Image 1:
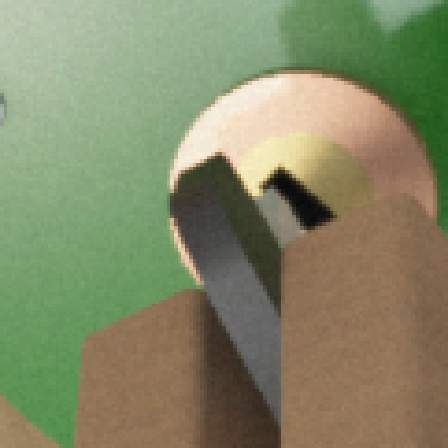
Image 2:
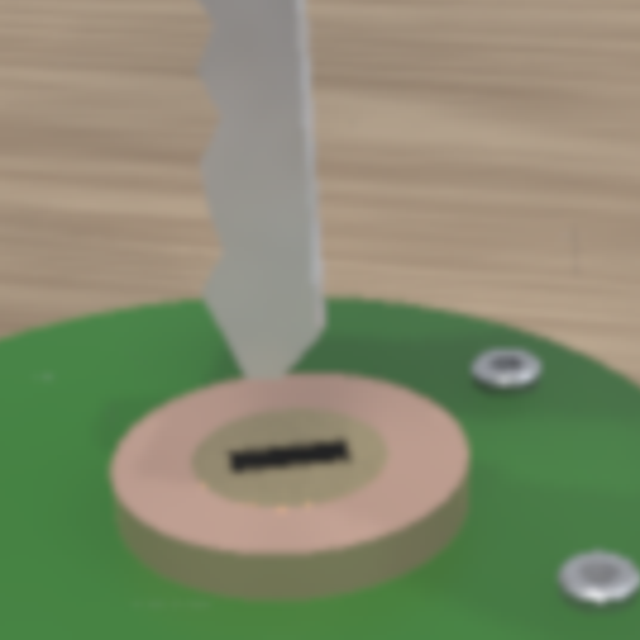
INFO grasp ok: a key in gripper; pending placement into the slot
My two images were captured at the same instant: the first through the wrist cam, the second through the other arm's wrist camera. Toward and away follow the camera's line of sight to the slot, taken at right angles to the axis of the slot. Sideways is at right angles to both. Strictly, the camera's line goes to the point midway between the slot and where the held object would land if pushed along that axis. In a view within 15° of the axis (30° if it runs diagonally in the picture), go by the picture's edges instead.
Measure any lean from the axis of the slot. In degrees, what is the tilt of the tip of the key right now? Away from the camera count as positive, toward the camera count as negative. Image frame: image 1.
+7°
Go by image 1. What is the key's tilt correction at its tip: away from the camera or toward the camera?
The tip needs 7° toward the camera.
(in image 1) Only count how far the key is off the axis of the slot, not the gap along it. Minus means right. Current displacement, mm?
1.2 mm
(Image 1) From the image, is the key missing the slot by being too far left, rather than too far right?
Yes
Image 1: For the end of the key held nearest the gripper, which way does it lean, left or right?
right
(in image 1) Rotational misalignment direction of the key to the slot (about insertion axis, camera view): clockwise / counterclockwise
clockwise
